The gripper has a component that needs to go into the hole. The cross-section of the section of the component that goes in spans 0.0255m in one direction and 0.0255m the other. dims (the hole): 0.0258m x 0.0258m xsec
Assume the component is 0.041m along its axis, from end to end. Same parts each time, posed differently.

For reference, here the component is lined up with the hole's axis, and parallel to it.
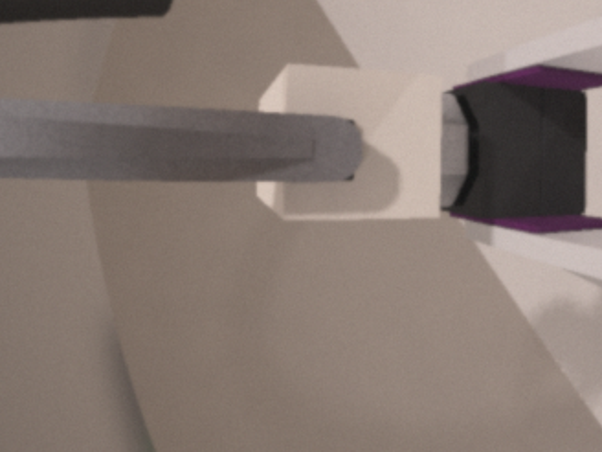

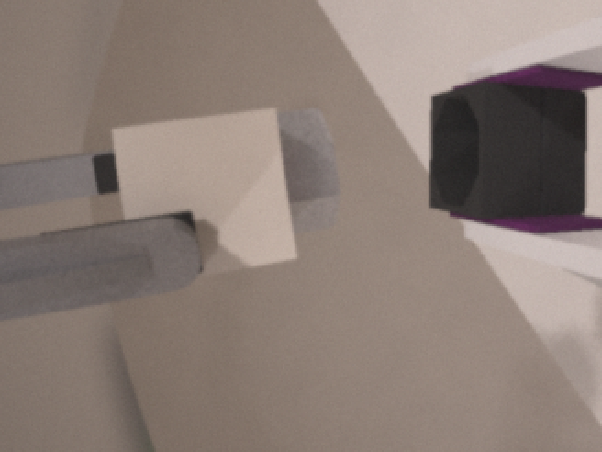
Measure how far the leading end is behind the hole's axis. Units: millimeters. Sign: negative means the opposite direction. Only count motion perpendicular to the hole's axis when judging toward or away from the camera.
3

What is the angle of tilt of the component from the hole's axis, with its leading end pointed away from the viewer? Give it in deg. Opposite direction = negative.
2.7

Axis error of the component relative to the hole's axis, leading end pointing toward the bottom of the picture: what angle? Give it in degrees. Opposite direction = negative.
-9.3

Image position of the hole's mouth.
[453, 150]

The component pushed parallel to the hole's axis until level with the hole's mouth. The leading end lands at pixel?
[448, 168]

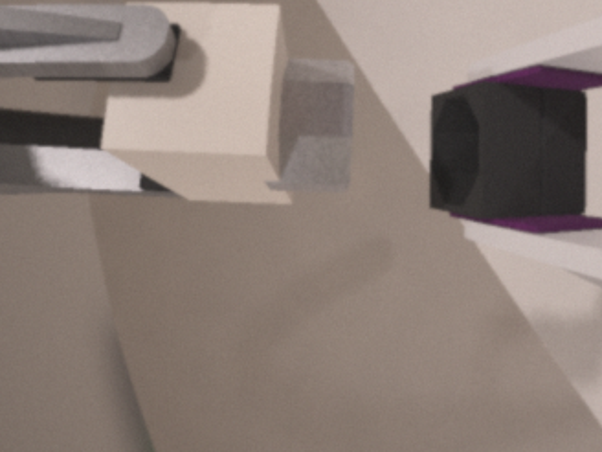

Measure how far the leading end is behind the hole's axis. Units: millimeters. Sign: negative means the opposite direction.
-6

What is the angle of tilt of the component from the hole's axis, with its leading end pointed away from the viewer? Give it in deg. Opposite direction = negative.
-12.3

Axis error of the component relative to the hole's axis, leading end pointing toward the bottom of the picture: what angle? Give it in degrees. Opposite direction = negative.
0.1

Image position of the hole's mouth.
[453, 150]

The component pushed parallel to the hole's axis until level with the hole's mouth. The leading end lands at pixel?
[466, 132]

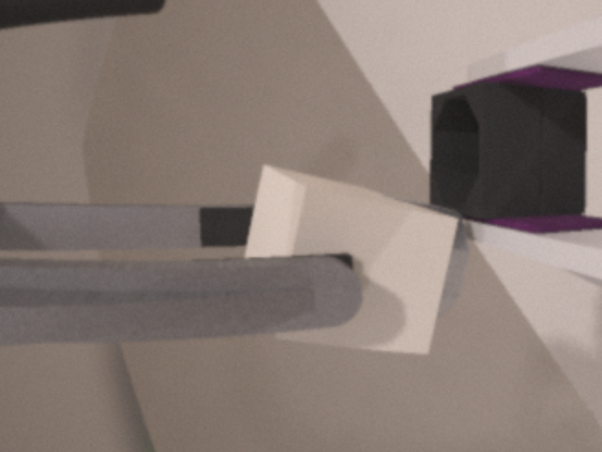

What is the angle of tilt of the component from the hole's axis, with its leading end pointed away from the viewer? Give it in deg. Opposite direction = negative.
3.2

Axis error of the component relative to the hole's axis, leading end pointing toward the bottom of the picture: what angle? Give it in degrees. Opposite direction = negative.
11.5

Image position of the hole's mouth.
[453, 150]

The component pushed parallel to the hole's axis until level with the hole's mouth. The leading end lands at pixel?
[454, 262]

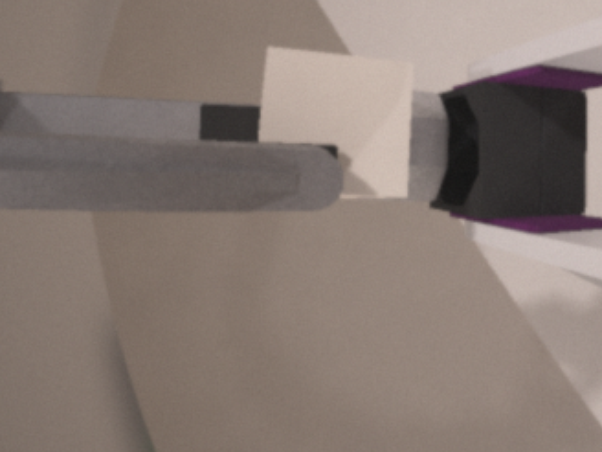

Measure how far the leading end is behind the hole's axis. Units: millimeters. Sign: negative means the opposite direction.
5

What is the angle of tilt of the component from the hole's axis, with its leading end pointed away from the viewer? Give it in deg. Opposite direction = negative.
-4.3

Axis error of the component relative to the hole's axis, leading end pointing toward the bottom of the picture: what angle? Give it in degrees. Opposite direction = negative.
2.6

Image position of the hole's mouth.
[453, 150]

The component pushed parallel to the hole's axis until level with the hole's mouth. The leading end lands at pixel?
[445, 149]

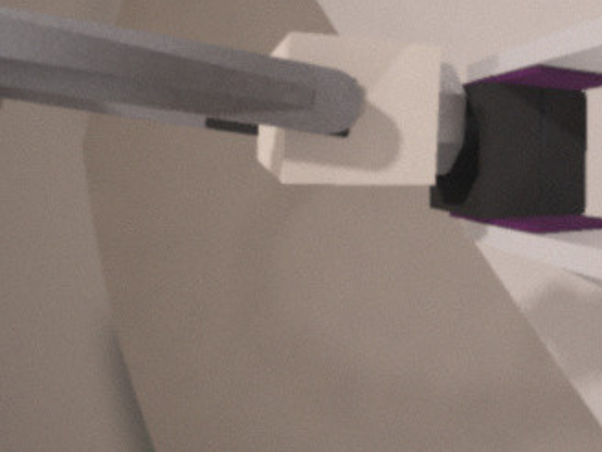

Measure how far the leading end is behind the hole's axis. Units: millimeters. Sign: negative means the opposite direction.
2

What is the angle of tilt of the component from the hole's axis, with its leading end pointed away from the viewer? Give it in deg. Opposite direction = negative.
0.0

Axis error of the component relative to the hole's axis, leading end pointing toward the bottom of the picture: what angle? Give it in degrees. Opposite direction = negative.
0.0

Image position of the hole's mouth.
[453, 150]

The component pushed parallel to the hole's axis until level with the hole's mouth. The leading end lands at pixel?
[450, 119]

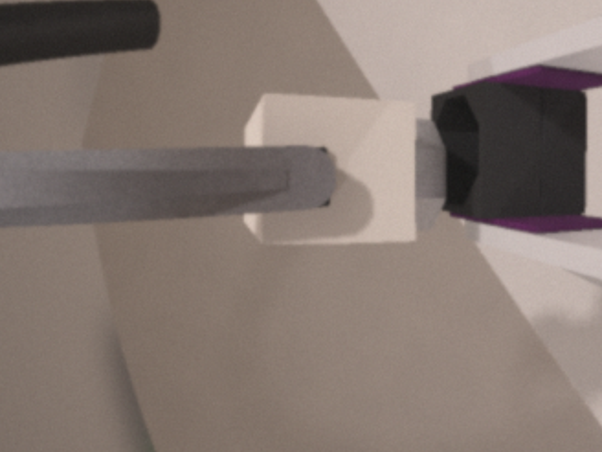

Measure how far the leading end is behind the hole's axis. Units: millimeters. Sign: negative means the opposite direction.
4

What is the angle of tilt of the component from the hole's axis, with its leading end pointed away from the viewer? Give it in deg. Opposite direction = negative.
0.0

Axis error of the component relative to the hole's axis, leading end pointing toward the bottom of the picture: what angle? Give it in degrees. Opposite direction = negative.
0.1

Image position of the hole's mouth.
[453, 150]

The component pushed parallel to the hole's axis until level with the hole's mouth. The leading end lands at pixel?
[446, 175]

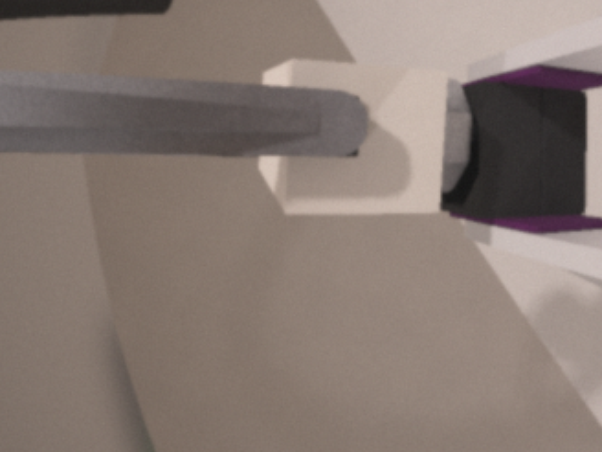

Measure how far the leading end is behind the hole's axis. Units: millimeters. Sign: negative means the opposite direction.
0

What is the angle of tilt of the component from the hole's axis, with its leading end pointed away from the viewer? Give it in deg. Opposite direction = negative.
0.0

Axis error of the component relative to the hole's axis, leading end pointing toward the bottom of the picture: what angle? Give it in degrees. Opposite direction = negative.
0.0

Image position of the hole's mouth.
[453, 150]

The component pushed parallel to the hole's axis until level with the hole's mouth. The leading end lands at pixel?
[454, 134]
